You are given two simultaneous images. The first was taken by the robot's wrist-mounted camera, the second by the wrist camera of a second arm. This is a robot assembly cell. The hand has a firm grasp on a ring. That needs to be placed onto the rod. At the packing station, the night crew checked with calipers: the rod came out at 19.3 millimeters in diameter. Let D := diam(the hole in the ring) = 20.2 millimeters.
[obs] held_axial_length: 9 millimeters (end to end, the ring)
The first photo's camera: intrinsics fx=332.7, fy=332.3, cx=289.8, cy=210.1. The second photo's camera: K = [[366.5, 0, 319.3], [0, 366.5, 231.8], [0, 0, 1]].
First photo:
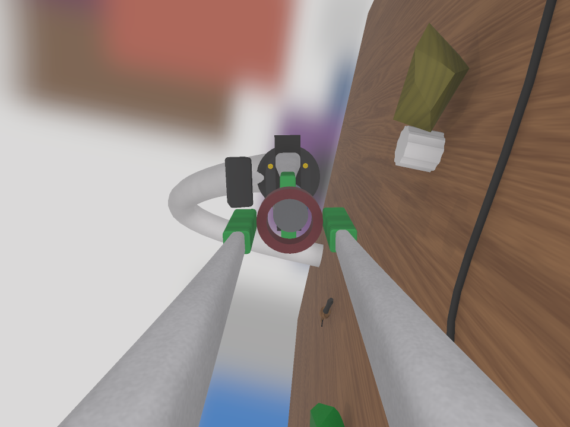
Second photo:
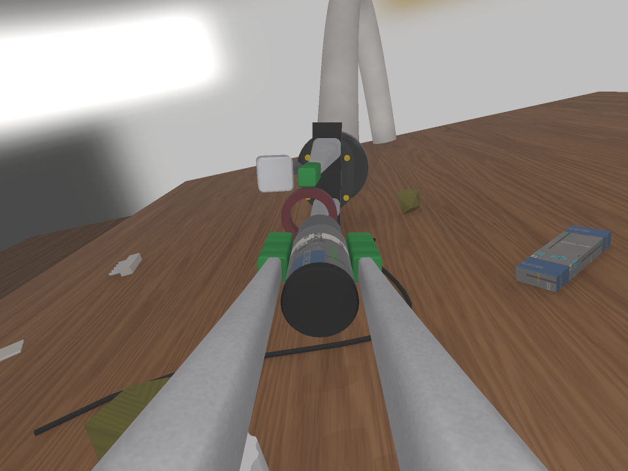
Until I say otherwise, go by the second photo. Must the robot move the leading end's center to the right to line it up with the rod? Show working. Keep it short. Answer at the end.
Leading end at (309, 217), rod at (319, 235)
Gap along the axis ≈ 29.1 mm
Pushed straight on, it lands at (307, 234)
Its miss has a component of 12.4 px to the left
Scale that way ≈ 2.31 px/mm
Offset = 12.4 / 2.31 = 5.4 mm
=> yes
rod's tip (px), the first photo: (290, 215)
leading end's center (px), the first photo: (289, 217)
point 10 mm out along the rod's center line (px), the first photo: (290, 219)
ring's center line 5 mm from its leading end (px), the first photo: (289, 220)
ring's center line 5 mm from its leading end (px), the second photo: (309, 215)
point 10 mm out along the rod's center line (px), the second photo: (319, 229)
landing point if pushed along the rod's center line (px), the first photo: (289, 205)

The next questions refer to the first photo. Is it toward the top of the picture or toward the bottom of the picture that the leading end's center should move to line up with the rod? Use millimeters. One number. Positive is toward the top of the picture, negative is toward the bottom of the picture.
-5.4

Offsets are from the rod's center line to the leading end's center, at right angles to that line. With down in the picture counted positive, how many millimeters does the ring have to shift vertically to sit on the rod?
5.4 mm

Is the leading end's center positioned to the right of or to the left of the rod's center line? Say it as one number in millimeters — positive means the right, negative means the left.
-0.7
